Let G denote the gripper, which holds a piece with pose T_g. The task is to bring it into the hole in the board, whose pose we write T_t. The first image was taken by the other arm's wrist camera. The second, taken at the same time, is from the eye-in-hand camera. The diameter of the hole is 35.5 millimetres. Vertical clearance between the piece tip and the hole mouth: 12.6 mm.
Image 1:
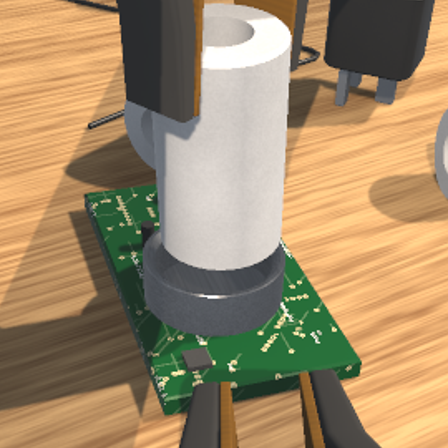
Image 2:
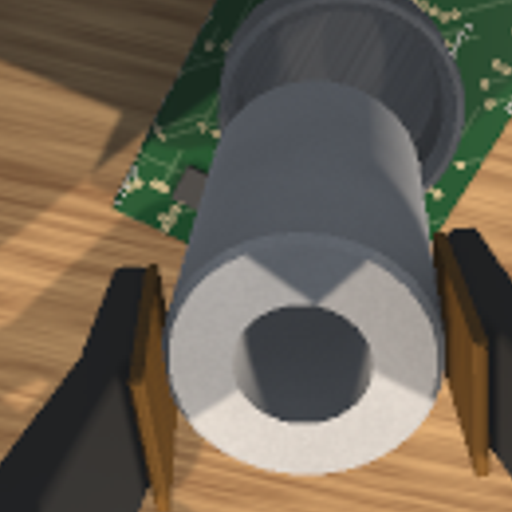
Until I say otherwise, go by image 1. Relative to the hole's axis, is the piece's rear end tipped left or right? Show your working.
Tip at [221, 232]
50 mm back along its center line: [219, 58]
If it were straight, that would be at [226, 55]
The difference has a component of 7.5 px left
At about 4.18 px/mm, that's 7.5 / 4.18 = 1.8 mm
Its rear end leans asin(1.8 / 50) = 2° that way, so its tip points right
=> left

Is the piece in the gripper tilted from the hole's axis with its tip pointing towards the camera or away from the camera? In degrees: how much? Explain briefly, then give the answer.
If it were straight, the piece would be seen about 57° from end-on
It's seen about 55° from end-on
Its rear end leans 57 - 55 = 2° towards the camera, so its tip points away from the camera
=> away, 2°

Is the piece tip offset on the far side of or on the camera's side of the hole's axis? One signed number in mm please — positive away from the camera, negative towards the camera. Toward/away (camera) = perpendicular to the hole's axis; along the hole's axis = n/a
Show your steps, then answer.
Image 1: tip at [221, 232], hole at [214, 253]
Image 2: tip at [315, 179], hole at [342, 114]
Let g be the gap along the axis, d the offset away from image 1's camera, and s the offset to the right in image 1
s ≈ 1.7 mm
In image 1 it looks 5.7 mm out along the axis: 0.83 g + 0.57 d = 5.7
In image 2 it looks -5.9 mm across the axis (right is positive): 0.83 d + 0.56 s = -5.9
Solving: g = 12.5 mm, d = -8.3 mm
=> -8.3
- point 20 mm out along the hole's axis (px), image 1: [216, 193]
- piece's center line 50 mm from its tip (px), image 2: [304, 337]
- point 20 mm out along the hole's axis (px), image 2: [348, 156]
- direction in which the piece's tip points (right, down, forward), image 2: [0.06, -0.46, 0.88]
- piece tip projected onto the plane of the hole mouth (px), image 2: [313, 151]
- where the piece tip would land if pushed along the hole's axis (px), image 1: [219, 269]
